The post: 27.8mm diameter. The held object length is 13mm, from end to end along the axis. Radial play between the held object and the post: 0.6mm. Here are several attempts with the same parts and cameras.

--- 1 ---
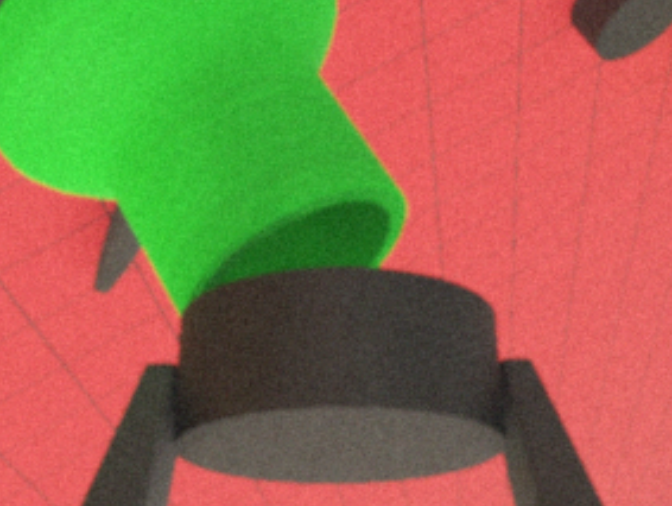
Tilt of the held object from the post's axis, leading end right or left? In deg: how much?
30 degrees right
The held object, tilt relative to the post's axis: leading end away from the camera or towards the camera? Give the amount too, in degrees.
1 degree towards
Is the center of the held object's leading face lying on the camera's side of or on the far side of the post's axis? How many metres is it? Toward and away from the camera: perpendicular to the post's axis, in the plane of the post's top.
0.0023 m to the camera's side
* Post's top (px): (302, 270)
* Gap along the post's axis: 0.0082 m

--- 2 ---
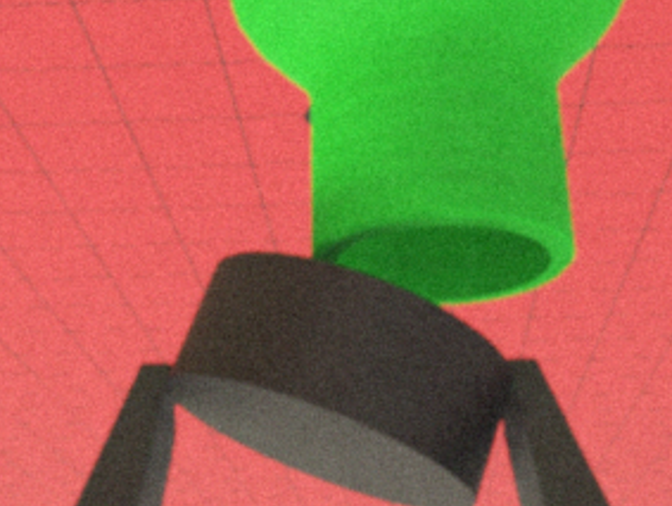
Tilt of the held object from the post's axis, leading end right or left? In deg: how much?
21 degrees right
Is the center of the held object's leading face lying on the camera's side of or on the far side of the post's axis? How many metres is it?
0.0011 m to the far side
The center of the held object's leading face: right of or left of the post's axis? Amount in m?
0.0088 m left
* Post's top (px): (442, 265)
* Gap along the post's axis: 0.0059 m

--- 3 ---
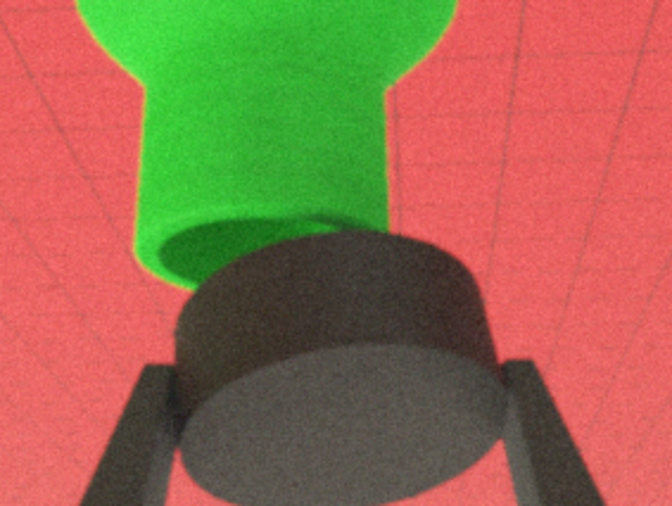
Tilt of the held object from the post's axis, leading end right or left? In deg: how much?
7 degrees left
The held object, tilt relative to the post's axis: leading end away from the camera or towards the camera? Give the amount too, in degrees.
15 degrees away
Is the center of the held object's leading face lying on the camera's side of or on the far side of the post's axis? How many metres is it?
0.0004 m to the far side
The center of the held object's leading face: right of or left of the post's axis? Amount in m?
0.0071 m right
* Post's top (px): (263, 258)
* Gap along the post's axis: 0.0073 m

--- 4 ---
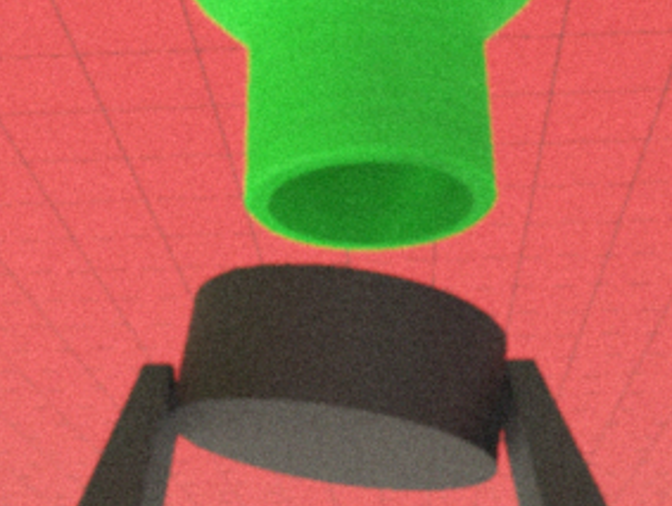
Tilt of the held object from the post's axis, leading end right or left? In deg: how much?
9 degrees right
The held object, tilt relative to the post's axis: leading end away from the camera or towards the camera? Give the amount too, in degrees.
0 degrees
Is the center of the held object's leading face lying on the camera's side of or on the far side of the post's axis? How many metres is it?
0.0005 m to the camera's side
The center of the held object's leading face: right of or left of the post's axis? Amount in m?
0.0025 m left
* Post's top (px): (370, 206)
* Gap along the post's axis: 0.0133 m

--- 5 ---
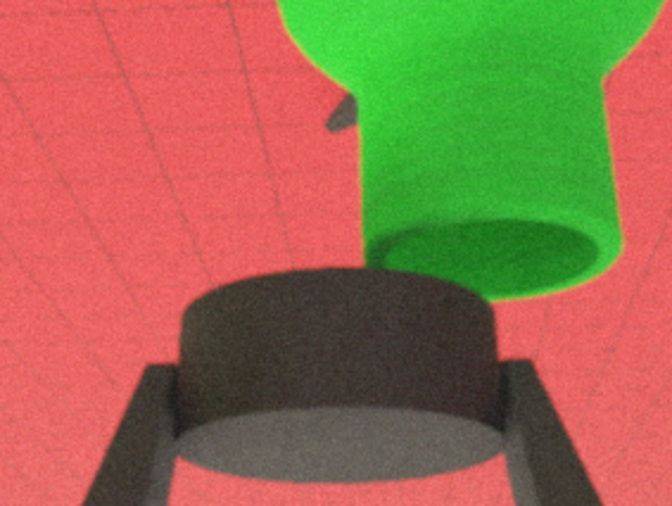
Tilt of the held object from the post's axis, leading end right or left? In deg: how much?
0 degrees
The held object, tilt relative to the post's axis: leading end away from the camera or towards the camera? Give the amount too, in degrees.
0 degrees
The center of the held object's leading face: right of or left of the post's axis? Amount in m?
0.0165 m left
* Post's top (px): (492, 260)
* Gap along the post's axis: 0.0066 m

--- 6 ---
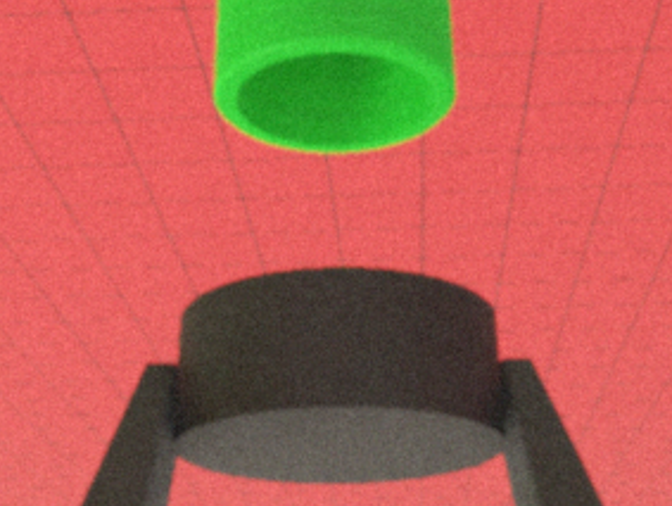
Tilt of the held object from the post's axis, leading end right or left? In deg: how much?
0 degrees
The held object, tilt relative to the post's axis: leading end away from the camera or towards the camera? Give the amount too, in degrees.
0 degrees
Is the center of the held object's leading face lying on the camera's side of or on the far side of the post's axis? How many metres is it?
0.0000 m
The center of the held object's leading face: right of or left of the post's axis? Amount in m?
0.0000 m
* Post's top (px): (335, 102)
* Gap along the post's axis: 0.0259 m
